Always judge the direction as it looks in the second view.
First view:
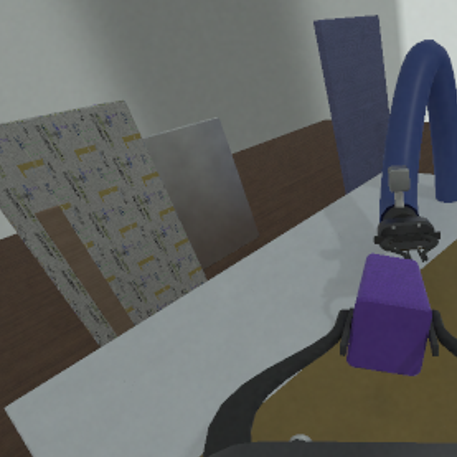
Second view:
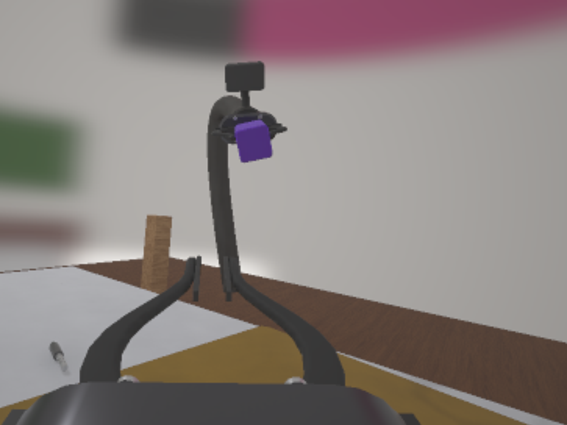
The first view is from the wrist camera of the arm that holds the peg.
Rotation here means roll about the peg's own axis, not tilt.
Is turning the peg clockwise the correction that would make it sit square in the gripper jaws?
Yes
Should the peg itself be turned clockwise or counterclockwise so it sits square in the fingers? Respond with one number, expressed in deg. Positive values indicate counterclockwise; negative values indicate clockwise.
-9
